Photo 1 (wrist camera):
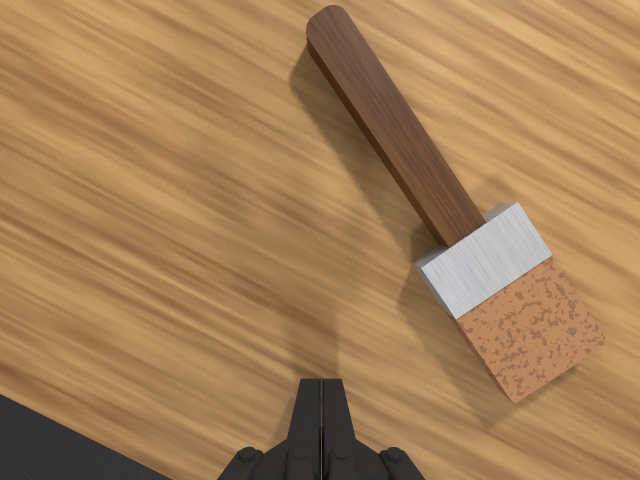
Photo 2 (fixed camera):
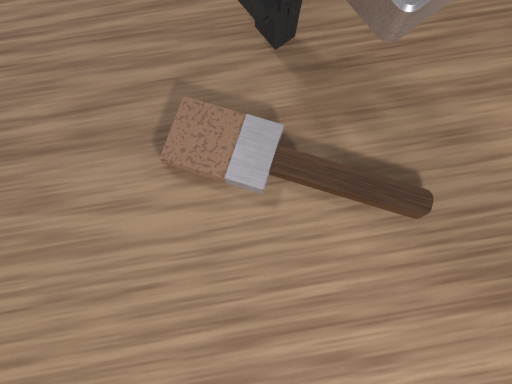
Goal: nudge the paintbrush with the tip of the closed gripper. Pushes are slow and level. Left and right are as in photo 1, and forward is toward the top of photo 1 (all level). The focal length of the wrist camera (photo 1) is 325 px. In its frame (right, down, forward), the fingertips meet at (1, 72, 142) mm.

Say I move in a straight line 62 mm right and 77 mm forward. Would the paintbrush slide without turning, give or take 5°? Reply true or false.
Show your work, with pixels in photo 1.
The push goes from (321, 405) to (468, 228).
In photo 1, it goes mostly up.
The center of mass is at (462, 235).
The push's line passes through the center of mass.
Pushing up, through the center of mass, slides it with almost no turn.
Answer: true

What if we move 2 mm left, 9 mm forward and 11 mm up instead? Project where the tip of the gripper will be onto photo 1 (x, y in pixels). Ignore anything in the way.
(315, 400)
